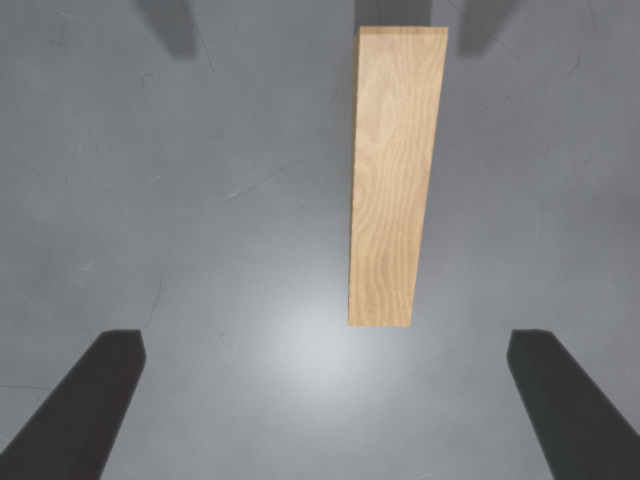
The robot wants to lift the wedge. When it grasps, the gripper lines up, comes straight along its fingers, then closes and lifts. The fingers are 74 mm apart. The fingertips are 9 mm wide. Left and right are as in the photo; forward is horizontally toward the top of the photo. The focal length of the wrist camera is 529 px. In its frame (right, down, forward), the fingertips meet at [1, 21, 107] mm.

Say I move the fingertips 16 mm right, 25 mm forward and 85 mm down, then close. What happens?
It's held firmly, and lifts cleanly.
